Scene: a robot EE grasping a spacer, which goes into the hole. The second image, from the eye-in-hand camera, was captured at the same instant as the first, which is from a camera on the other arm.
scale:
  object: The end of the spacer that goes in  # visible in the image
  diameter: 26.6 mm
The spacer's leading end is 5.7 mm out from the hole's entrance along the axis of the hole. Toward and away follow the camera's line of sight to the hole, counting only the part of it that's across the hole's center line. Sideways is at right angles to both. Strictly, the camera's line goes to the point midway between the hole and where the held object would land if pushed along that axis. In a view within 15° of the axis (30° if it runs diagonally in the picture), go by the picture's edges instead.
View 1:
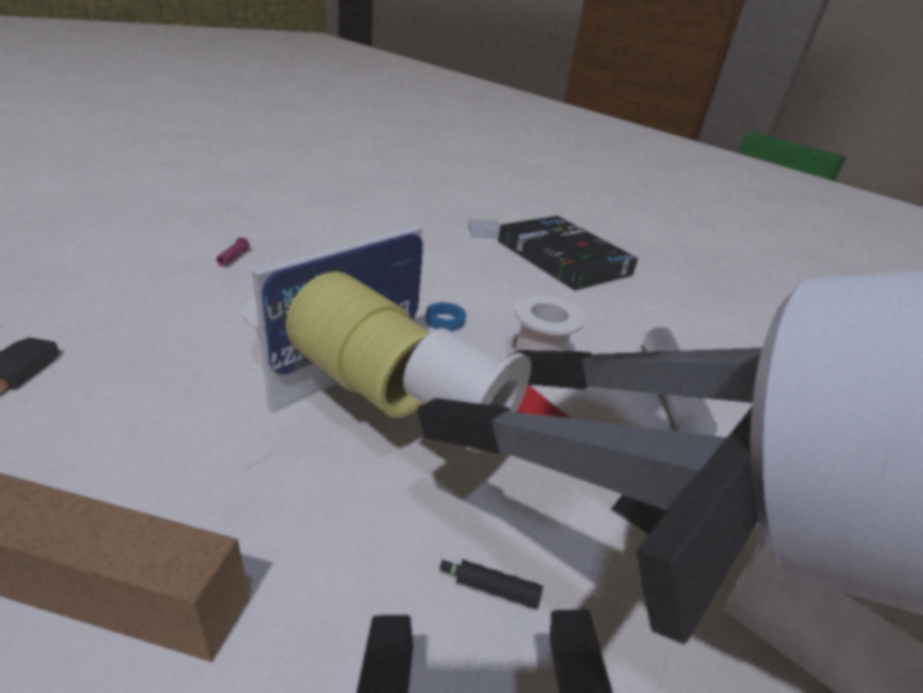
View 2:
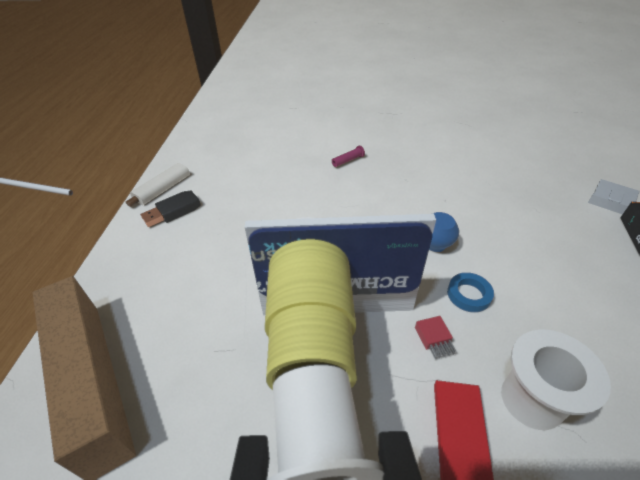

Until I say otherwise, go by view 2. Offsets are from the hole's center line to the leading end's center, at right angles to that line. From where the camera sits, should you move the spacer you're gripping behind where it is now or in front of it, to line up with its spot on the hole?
Behind
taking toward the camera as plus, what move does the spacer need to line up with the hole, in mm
-10 mm
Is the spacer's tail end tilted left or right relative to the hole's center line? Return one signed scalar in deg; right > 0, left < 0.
6
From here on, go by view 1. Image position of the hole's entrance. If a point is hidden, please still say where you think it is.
(416, 377)
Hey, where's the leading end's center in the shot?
(429, 362)
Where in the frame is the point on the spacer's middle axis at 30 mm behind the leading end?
(498, 403)
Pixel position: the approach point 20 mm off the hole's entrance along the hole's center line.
(454, 405)
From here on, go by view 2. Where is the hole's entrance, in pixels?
(311, 380)
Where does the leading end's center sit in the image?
(311, 383)
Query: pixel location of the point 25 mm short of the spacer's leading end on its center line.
(321, 462)
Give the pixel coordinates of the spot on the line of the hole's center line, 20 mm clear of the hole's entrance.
(312, 437)
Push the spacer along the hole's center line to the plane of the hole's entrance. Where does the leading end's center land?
(310, 368)
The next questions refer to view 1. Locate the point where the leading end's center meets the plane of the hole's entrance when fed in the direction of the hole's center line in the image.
(418, 355)
